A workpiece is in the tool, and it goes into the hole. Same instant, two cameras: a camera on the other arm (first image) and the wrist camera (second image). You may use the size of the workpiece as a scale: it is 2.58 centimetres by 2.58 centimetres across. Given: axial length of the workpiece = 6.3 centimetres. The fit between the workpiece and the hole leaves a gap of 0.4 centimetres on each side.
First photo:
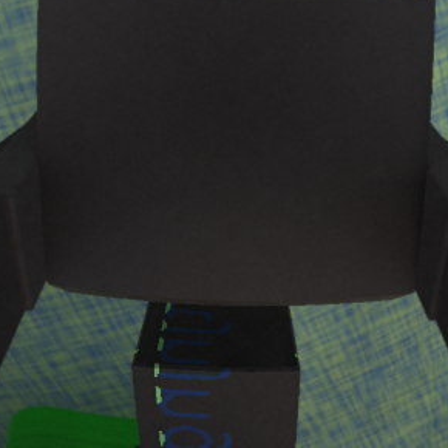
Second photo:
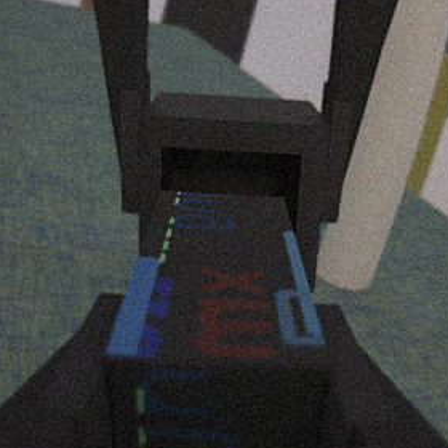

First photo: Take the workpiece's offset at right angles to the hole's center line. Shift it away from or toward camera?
Toward

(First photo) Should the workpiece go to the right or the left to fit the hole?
It should go to the right.

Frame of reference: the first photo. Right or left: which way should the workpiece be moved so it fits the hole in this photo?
right

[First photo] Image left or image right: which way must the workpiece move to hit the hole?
Image right
